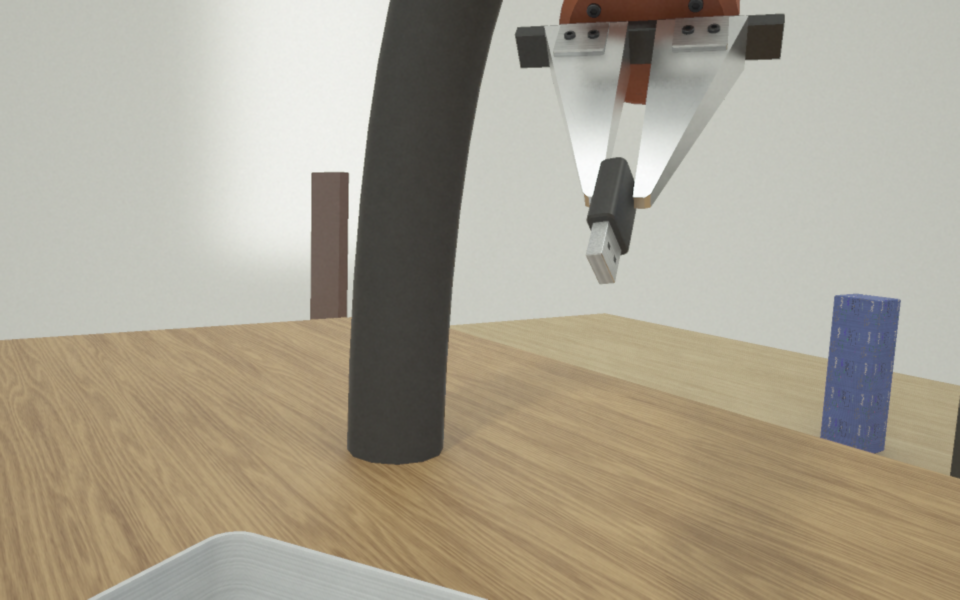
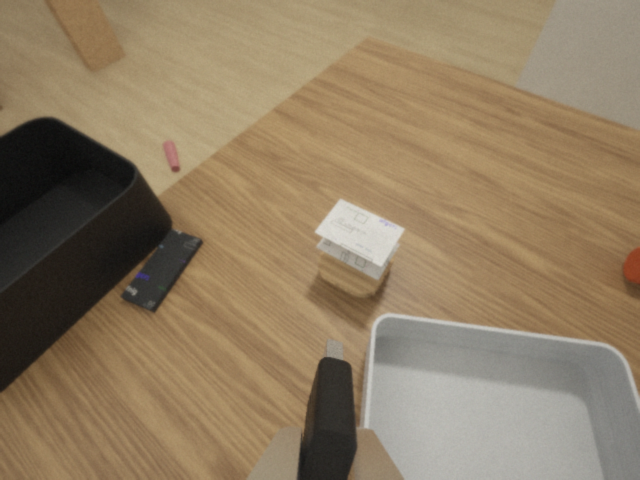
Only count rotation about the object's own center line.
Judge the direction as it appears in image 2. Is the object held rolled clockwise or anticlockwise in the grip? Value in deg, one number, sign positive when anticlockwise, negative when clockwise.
-14
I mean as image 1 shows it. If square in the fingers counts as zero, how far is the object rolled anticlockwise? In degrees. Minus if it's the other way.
14
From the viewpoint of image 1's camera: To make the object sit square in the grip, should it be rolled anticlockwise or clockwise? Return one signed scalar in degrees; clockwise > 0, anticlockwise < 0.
14
